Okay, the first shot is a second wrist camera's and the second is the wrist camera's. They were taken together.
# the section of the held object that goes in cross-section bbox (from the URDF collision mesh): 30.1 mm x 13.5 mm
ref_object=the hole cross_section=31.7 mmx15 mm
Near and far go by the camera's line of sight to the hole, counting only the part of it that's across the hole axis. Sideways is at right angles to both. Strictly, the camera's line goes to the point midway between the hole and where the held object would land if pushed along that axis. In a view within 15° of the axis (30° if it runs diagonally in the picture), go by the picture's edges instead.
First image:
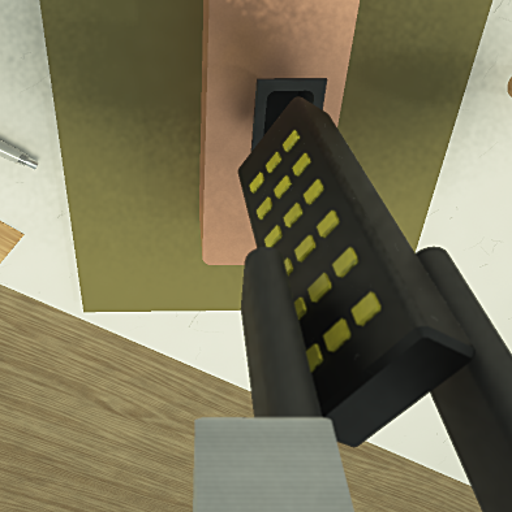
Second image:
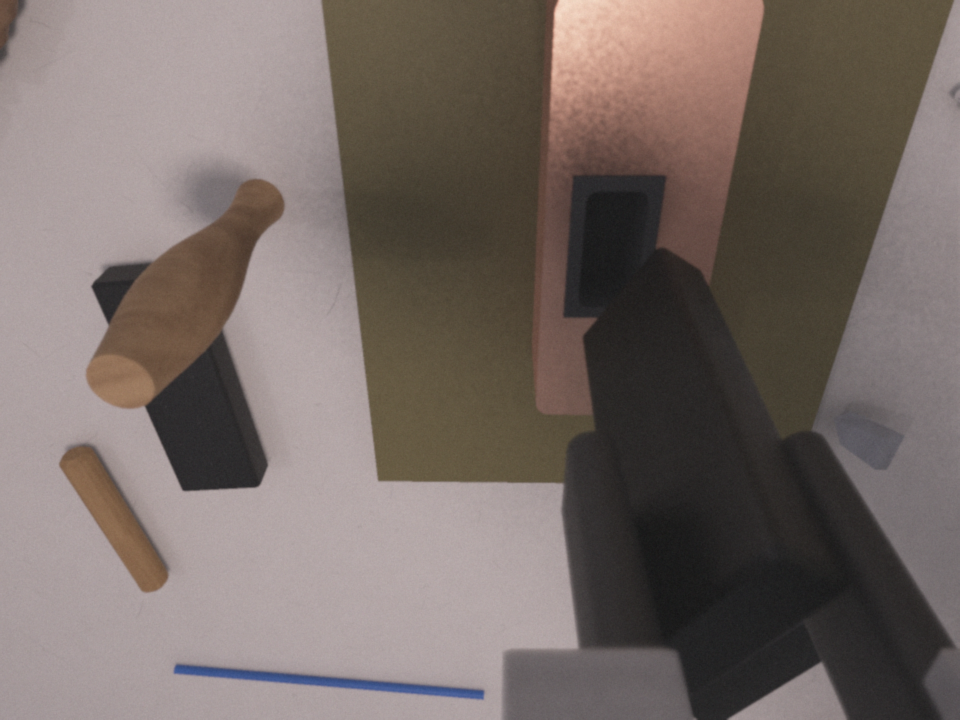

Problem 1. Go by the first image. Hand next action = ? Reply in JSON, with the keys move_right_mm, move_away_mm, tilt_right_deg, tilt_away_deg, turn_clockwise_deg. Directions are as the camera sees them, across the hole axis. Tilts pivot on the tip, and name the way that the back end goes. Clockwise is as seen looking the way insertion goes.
{"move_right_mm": 2.2, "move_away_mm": 7.4, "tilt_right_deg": -2, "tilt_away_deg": -1, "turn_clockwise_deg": -32}
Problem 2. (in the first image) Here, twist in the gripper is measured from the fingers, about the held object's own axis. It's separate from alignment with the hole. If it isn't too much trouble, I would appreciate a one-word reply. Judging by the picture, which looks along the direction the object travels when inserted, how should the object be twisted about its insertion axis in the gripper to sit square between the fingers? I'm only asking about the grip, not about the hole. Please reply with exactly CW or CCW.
CCW
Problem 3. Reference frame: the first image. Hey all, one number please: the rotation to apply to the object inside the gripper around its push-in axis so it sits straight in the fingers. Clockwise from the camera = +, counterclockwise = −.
-32°
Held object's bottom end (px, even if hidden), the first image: (281, 143)
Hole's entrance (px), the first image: (286, 135)
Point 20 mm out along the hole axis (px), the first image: (298, 166)
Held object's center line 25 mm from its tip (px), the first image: (300, 189)
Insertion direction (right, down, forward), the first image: [-0.01, -0.55, 0.83]
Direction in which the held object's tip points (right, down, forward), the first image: [-0.04, -0.55, 0.83]
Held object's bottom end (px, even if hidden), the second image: (639, 305)
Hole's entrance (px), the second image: (612, 252)
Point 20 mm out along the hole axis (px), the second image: (624, 290)
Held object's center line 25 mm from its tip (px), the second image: (657, 365)
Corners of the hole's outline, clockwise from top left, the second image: (587, 191), (650, 191), (634, 307), (577, 307)
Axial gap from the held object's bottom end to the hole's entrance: 16.5 mm
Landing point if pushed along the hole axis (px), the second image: (628, 274)
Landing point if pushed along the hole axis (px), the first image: (273, 119)
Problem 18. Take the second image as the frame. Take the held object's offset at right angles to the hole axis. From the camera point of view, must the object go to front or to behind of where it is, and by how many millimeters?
To front, 7.4 mm
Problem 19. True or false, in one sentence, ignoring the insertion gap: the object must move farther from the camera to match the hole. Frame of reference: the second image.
False, it must not move farther from the camera.
